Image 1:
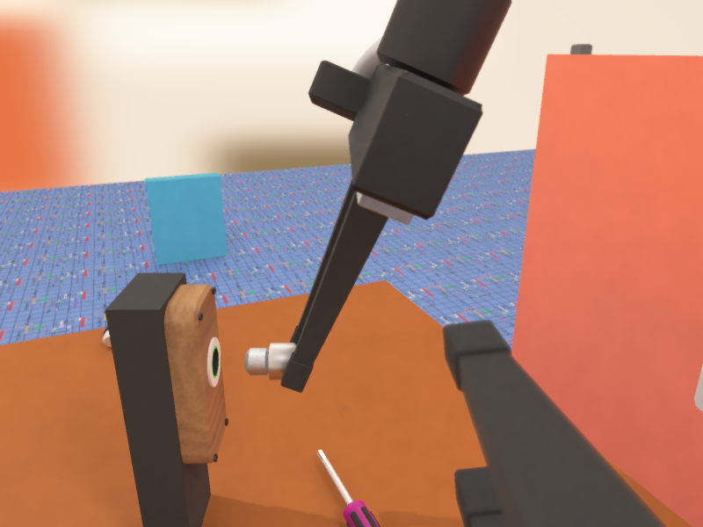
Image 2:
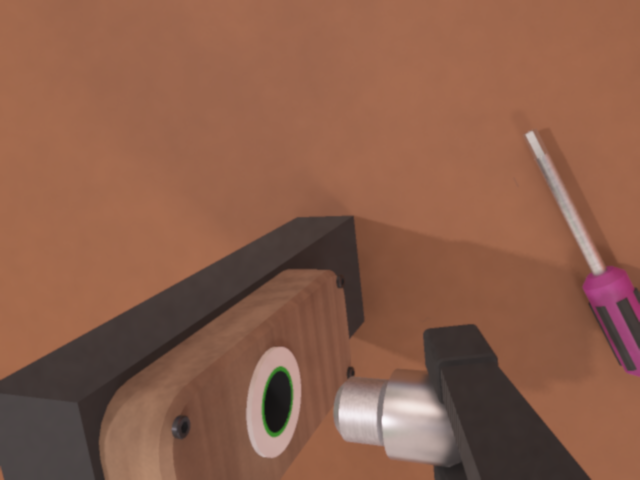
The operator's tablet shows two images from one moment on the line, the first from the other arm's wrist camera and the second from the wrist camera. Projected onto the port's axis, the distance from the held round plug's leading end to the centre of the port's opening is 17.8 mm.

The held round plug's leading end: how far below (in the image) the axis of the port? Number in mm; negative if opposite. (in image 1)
0.0
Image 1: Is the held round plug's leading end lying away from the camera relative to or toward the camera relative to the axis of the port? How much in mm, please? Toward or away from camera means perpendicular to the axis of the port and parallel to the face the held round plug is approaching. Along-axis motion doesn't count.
0.0 mm
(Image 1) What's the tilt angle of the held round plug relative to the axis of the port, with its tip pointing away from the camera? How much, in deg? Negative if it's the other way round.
+0.1
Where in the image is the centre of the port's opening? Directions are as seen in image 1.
(215, 361)
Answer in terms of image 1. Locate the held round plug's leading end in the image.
(246, 361)
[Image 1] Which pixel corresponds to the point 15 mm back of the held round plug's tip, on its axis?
(272, 361)
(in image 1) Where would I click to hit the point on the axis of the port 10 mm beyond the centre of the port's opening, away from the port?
(232, 361)
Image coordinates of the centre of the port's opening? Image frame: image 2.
(278, 401)
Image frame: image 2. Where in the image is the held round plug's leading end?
(341, 407)
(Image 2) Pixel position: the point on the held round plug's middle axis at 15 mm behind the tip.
(399, 413)
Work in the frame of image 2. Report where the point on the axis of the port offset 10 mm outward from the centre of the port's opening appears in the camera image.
(313, 404)
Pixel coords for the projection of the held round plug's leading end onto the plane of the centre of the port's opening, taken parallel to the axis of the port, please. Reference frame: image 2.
(278, 401)
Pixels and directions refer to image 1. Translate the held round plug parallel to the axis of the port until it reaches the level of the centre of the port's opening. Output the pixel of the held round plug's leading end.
(215, 361)
